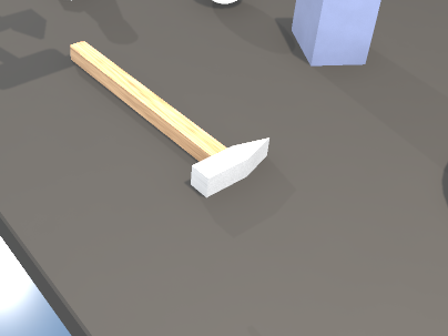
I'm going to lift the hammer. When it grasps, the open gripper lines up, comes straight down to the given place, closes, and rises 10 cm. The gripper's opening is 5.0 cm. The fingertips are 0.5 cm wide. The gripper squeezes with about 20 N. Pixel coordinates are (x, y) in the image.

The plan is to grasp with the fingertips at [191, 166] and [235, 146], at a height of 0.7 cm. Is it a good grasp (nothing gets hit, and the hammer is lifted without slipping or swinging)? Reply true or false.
true
